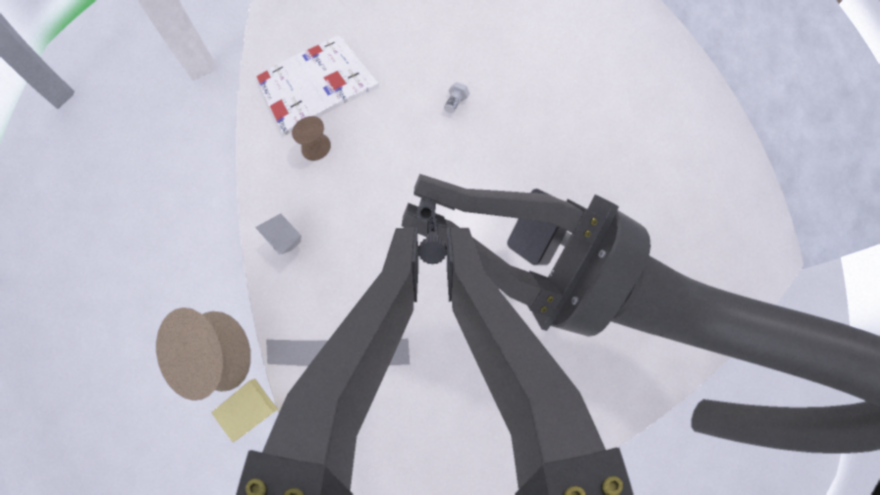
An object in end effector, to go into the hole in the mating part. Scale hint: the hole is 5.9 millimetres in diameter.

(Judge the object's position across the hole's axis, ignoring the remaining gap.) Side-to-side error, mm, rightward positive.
3.6 mm
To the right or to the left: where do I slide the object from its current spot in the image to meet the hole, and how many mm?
To the left, 3.6 mm
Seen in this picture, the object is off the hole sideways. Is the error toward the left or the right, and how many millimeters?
Toward the right, 3.6 mm
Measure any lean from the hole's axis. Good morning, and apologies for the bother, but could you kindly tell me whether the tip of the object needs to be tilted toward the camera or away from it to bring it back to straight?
Away
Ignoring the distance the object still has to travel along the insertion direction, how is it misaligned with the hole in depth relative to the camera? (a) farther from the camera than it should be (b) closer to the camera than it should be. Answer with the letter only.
a
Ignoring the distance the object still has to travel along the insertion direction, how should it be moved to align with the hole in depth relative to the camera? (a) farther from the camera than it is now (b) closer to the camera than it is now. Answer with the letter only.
b
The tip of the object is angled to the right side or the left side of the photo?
It is angled to the left side.
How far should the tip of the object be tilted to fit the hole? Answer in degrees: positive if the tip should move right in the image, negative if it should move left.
+3°
